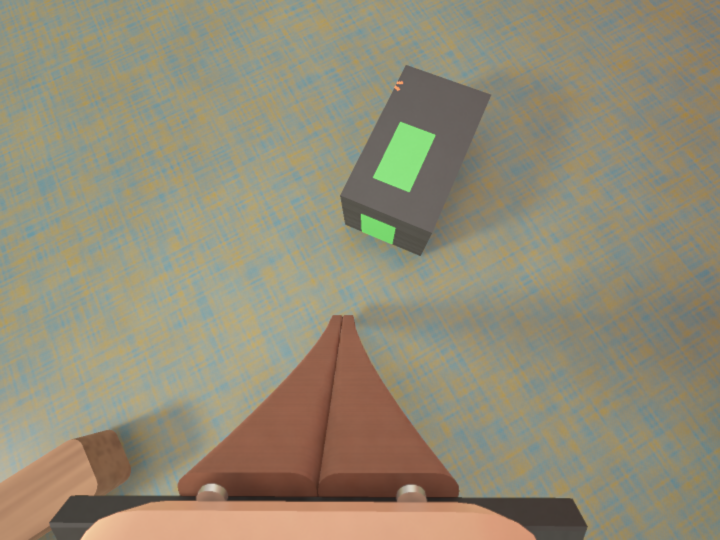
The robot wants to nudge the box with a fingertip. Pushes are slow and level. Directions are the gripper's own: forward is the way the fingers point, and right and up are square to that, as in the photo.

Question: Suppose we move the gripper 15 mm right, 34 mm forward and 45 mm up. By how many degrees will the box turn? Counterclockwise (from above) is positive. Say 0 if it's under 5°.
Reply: -11

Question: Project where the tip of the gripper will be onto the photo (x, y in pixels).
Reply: [379, 189]

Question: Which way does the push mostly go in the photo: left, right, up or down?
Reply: up

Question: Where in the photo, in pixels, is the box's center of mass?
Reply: [413, 163]
